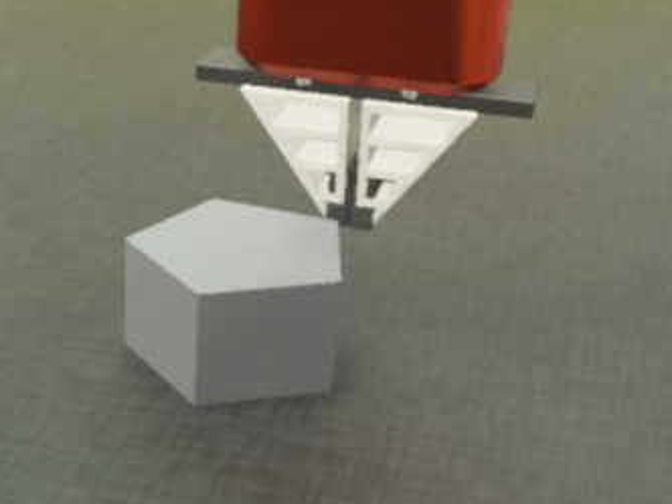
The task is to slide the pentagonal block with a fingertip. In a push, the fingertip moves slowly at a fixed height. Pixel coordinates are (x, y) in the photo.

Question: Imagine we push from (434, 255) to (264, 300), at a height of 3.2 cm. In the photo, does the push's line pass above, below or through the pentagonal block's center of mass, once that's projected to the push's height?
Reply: Below it

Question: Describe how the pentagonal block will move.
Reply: It slides, and turns clockwise by about 35° (seen from above).
